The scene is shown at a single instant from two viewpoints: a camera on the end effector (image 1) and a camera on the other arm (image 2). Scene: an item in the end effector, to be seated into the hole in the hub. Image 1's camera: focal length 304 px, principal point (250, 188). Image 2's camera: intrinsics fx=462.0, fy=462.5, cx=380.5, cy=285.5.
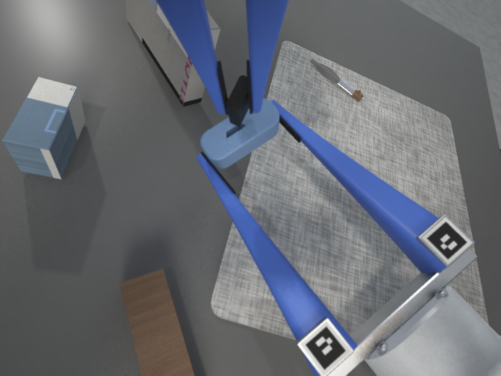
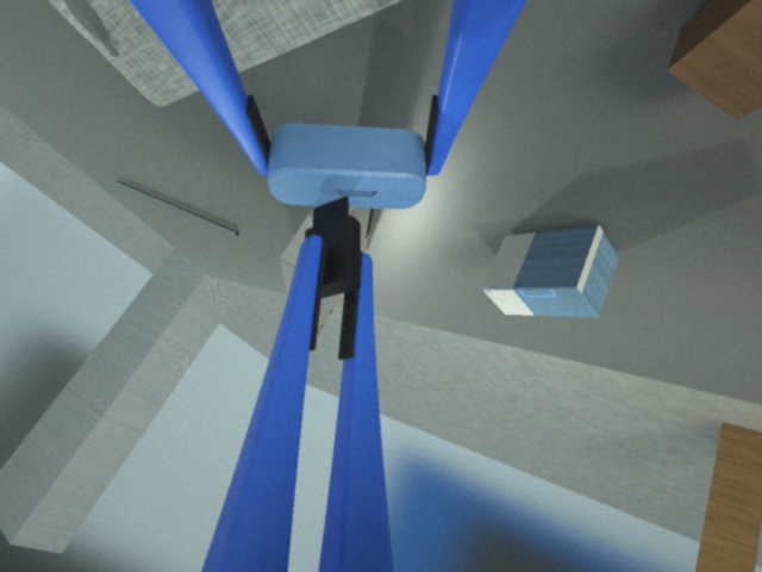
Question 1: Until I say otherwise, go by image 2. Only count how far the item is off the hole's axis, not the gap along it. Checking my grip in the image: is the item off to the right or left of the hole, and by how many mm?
Left, 6.8 mm

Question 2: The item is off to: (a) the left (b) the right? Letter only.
a

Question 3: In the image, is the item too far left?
Yes

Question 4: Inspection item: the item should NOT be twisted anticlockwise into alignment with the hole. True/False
True

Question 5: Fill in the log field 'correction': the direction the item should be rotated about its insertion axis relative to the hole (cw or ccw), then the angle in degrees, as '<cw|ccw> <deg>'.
cw 31

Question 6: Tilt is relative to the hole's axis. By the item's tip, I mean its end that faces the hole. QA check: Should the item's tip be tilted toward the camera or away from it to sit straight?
The tip should be tilted 8° toward the camera.

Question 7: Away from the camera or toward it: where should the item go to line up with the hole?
Toward it

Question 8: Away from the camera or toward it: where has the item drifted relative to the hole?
Away from it
